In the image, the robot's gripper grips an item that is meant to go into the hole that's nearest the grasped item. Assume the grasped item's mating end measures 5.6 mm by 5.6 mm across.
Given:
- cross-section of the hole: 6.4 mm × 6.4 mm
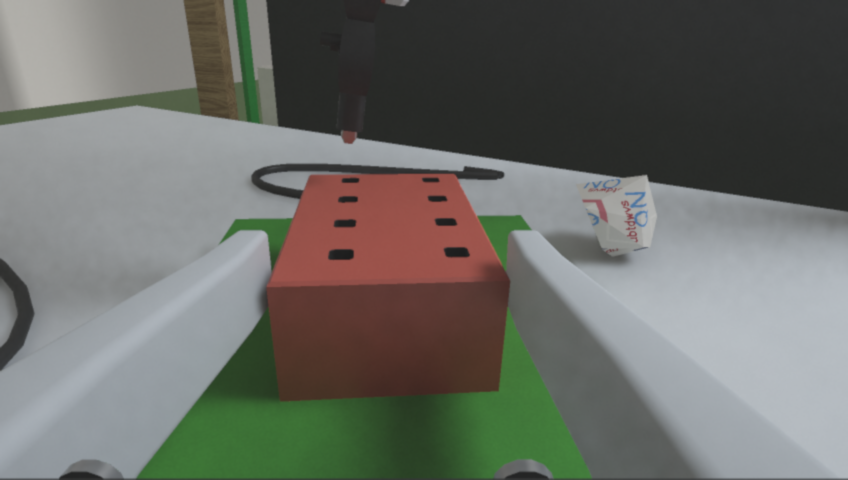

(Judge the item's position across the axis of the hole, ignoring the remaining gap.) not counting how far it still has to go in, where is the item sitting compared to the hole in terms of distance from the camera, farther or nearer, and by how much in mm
nearer, 4 mm
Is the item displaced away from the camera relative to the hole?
No
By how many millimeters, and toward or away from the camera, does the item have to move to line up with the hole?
4 mm away from the camera.
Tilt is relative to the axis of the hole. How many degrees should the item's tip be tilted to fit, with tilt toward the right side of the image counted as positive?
8°
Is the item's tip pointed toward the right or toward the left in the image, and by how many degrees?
Toward the left, 8°
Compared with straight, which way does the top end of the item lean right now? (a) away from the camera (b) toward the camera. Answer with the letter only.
b
